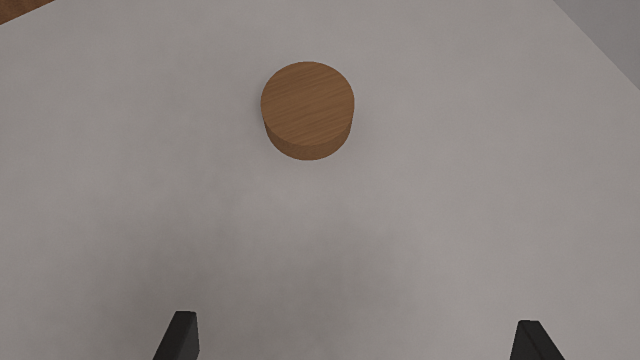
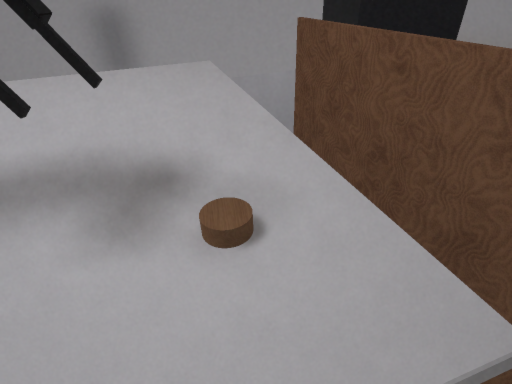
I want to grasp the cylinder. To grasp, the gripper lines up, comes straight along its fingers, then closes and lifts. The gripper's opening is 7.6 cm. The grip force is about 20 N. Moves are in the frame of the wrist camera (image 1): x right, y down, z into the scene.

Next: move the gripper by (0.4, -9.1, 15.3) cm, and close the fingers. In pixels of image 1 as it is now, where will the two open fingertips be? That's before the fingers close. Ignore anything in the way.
(276, 87) and (407, 90)

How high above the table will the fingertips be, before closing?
2.4 cm

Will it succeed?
No.
